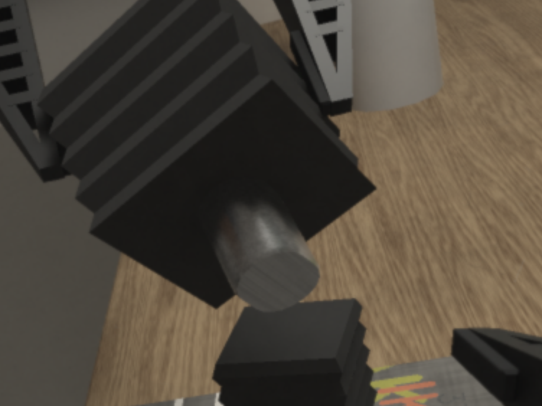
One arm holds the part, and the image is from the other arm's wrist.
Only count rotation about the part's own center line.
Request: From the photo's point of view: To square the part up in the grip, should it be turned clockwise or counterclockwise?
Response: Clockwise

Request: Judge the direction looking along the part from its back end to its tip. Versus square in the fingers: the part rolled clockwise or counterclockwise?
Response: Clockwise

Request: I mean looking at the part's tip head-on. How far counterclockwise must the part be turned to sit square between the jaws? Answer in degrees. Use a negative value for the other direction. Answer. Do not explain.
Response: -31

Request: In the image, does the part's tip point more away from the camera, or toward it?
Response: Toward

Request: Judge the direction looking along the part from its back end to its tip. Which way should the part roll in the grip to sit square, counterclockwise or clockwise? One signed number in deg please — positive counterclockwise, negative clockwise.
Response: 31
